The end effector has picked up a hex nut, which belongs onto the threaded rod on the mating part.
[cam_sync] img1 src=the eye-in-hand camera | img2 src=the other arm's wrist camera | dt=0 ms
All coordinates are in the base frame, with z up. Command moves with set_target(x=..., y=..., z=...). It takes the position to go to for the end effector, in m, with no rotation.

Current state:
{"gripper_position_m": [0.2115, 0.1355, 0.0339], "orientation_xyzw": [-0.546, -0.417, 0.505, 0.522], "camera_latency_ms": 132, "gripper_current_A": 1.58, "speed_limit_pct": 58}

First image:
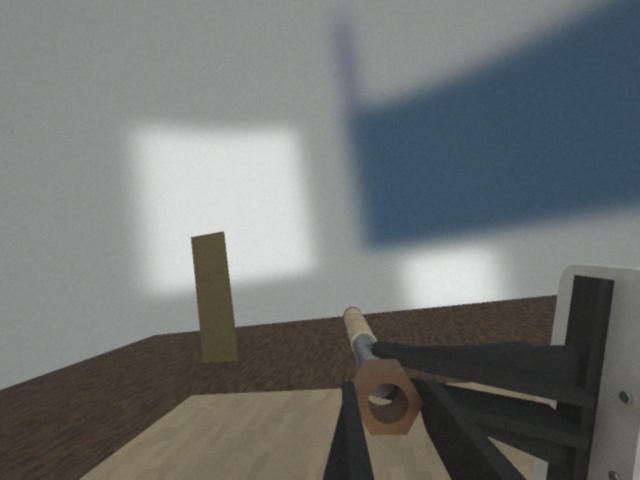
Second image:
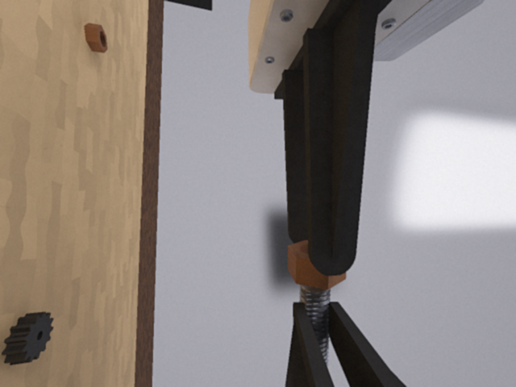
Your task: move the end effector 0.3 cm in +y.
set_target(x=0.2115, y=0.1385, z=0.0339)
